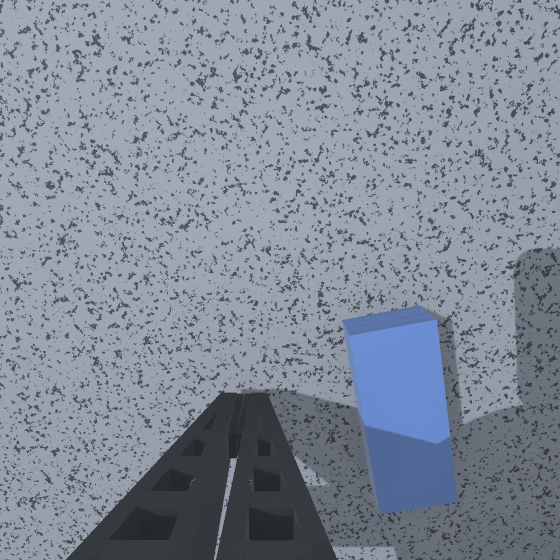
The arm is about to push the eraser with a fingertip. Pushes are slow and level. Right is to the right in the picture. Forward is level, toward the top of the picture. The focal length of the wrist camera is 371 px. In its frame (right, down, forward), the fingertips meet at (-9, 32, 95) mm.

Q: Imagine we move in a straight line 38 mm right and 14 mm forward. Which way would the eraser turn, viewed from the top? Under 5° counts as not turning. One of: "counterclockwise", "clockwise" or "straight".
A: clockwise

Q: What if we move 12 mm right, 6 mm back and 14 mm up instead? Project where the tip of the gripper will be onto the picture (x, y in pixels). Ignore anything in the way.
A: (290, 464)

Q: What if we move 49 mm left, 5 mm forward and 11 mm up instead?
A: (24, 409)

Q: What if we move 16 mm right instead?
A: (306, 403)

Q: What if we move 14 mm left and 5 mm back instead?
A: (190, 419)

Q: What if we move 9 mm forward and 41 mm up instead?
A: (214, 507)
